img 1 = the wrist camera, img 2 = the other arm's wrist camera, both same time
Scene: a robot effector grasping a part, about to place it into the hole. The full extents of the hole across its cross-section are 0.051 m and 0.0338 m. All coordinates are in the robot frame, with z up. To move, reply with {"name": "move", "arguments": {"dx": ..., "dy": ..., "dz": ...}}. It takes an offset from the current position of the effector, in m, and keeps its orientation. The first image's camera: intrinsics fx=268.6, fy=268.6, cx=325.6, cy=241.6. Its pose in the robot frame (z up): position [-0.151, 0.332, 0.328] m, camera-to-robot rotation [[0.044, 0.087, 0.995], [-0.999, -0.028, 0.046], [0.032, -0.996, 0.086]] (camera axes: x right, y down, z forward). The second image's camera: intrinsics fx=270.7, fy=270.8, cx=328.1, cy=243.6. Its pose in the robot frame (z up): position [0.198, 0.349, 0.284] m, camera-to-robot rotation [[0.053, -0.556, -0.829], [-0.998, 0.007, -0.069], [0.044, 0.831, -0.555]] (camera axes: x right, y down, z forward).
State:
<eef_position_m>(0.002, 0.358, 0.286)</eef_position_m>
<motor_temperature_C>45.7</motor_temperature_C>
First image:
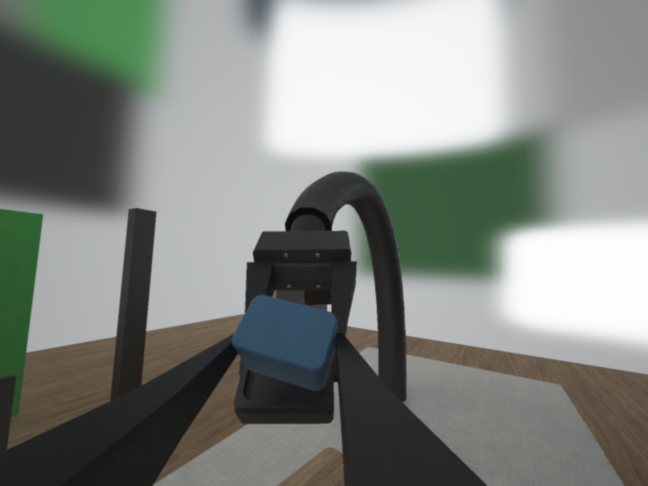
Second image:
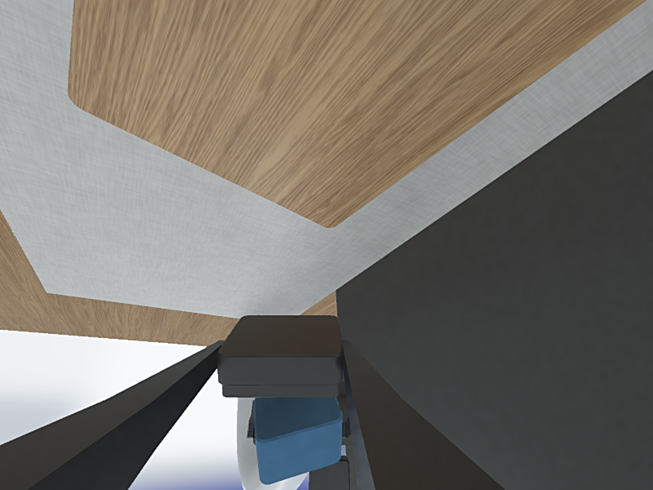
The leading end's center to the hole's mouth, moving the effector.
{"name": "move", "arguments": {"dx": 0.016, "dy": 0.006, "dz": -0.017}}
